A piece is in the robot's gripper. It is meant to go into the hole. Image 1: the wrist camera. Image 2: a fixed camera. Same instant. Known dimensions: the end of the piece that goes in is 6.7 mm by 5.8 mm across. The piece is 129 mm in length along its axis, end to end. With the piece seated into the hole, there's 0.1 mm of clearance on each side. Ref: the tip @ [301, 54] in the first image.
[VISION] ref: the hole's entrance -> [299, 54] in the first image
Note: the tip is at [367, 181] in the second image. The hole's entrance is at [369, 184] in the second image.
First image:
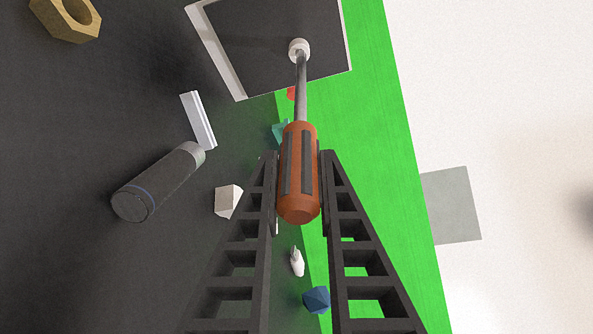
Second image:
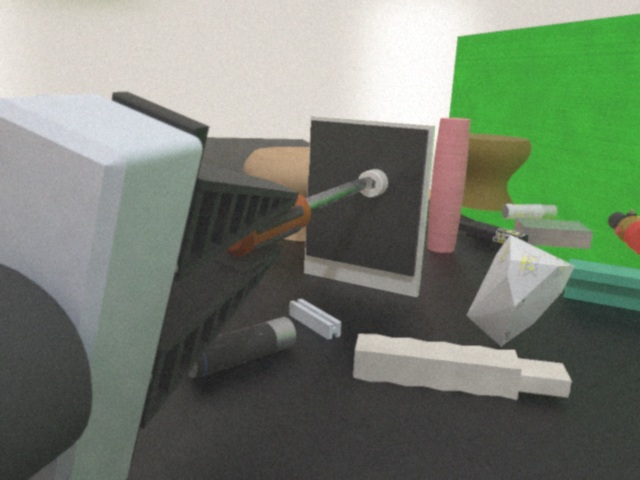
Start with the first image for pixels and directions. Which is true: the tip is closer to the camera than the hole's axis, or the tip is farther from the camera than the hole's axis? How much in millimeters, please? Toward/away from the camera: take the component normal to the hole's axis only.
Closer, 1.0 mm

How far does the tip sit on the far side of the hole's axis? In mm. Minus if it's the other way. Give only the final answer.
-1.0

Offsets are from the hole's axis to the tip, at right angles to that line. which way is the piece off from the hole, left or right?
right

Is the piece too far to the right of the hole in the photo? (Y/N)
Y

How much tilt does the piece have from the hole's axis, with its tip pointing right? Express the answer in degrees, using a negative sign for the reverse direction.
+1.1

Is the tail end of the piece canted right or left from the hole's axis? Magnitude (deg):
Left, 1.1°

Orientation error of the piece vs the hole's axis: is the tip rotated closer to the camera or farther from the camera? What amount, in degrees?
Closer, 0.3°

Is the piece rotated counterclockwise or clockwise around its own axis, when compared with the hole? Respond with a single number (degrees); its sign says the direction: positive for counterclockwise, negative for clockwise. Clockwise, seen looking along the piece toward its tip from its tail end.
-16.3

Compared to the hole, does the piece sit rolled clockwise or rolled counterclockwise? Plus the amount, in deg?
Clockwise, 16.3°
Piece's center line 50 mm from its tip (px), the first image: [300, 95]
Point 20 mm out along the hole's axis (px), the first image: [299, 68]
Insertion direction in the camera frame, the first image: [0.00, -0.74, 0.67]
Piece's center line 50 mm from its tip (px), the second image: [327, 197]
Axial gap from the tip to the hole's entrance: 2.0 mm
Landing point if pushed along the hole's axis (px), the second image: [368, 181]
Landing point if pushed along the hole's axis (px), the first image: [301, 52]
